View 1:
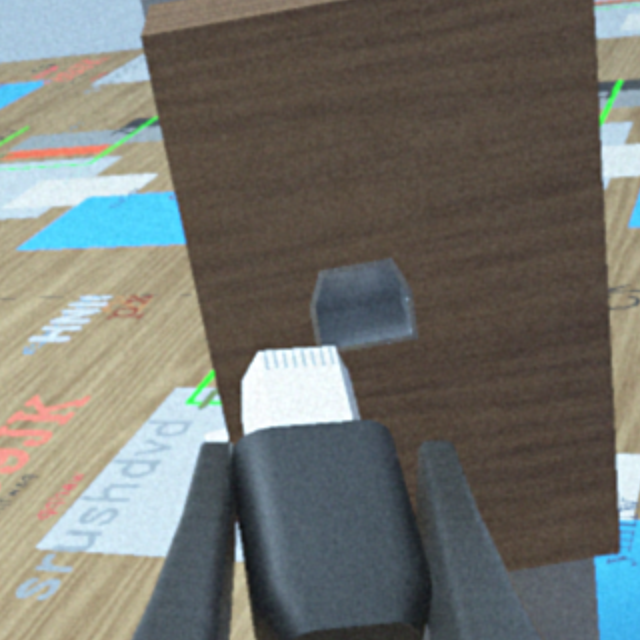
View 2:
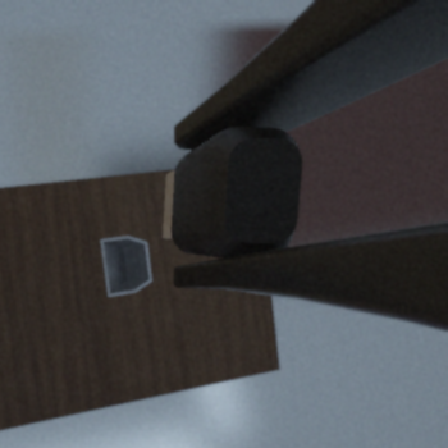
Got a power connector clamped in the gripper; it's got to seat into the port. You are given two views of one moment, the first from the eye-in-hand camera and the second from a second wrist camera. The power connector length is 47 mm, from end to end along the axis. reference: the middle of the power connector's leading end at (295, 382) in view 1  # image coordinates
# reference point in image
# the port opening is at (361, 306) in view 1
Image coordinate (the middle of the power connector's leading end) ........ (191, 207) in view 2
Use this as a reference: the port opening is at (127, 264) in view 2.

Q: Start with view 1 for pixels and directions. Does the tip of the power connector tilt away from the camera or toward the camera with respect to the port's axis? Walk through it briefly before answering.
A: Tip at (295, 382)
30 mm back along its center line: (329, 544)
If it were straight, that would be at (308, 489)
The difference has a component of 64.4 px away from the camera
At about 7.04 px/mm, that's 64.4 / 7.04 = 9.1 mm
Its back end leans asin(9.1 / 30) = 18° that way, so its tip points toward the camera
So: Toward
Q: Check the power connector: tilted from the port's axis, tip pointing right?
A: No
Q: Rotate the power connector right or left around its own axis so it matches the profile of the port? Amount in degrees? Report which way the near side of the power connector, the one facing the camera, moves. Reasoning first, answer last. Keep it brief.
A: Across its tip, its midline runs from (242, 386) to (347, 378)
Matched to the port, that would run from (243, 392) to (347, 372)
So it's rolled about 9° right
So: Left, 9°
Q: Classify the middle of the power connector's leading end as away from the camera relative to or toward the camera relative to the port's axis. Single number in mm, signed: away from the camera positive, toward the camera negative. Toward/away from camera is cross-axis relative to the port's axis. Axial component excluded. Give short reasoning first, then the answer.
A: View 1: tip at (295, 382), port at (361, 306)
View 2: tip at (191, 207), port at (127, 264)
Let g be the gap along the axis, d the offset away from view 1's camera, and s the offset to the right in view 1
s ≈ -12.0 mm
In view 1 it looks 7.8 mm out along the axis: 0.38 g + 0.92 d + 0.07 s = 7.8
In view 2 it looks 15.8 mm out along the axis: 0.41 g - 0.91 d + 0.07 s = 15.8
Solving: g = 32.0 mm, d = -3.8 mm
So: -3.8
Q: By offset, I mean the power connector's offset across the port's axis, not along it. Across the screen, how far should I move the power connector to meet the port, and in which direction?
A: 12.0 mm to the right
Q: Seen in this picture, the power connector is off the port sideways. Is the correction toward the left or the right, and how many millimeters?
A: Toward the right, 12.0 mm
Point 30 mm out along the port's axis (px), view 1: (382, 384)
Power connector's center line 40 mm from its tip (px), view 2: (248, 194)
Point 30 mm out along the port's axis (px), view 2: (178, 260)
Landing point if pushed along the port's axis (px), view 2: (133, 222)
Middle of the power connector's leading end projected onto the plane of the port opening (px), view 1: (285, 298)
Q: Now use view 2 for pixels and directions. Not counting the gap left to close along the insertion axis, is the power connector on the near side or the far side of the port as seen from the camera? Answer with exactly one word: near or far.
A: far
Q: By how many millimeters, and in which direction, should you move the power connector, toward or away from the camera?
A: 4.1 mm toward the camera
